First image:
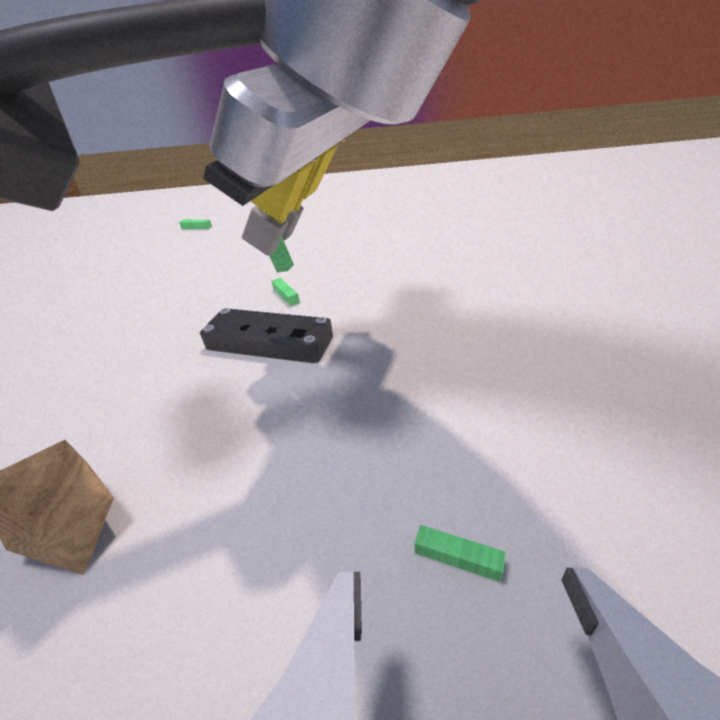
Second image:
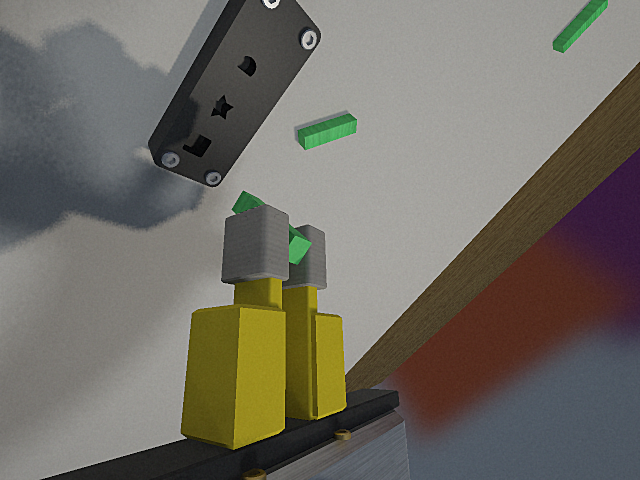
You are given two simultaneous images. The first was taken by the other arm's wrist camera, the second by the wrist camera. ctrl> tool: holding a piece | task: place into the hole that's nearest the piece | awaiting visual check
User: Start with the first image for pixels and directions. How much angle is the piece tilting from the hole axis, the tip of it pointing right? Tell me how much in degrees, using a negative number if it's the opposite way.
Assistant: 12

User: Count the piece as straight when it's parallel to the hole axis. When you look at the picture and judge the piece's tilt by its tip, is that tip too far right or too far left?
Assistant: The tip is too far right.

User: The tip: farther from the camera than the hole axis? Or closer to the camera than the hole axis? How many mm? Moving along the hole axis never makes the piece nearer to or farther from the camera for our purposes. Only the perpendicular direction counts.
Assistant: 6.2 mm farther

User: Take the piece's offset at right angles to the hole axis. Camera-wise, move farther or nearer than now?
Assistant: Nearer
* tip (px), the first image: [285, 268]
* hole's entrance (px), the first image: [298, 333]
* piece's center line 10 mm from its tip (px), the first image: [278, 252]
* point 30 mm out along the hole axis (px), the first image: [289, 290]
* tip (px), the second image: [245, 204]
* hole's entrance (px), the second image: [197, 144]
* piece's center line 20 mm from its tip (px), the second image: [275, 231]
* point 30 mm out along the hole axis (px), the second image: [219, 187]
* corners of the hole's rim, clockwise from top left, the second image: [192, 130], [212, 141], [201, 158], [181, 148]
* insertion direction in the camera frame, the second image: [-0.47, -0.68, 0.56]
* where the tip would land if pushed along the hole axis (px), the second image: [212, 146]
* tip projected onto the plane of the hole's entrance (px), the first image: [297, 327]

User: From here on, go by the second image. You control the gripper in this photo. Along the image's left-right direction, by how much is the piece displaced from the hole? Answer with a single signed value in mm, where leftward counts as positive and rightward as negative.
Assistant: -5.3 mm

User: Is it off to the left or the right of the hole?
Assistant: right
